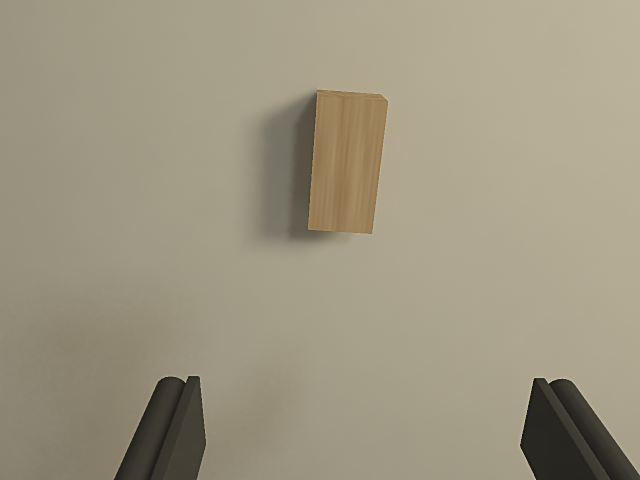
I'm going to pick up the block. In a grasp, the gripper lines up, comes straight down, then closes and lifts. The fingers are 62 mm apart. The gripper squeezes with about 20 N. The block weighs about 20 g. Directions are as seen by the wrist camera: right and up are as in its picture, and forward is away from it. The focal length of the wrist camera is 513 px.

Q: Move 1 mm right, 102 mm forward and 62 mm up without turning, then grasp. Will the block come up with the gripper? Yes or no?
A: No

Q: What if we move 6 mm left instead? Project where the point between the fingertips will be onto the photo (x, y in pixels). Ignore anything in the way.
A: [331, 411]

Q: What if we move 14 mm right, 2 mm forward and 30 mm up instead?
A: [437, 255]

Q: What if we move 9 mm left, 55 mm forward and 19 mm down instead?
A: [318, 412]

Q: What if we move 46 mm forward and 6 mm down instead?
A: [351, 379]

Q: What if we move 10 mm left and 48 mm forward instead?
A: [316, 355]

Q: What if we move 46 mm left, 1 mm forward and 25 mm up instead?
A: [125, 282]
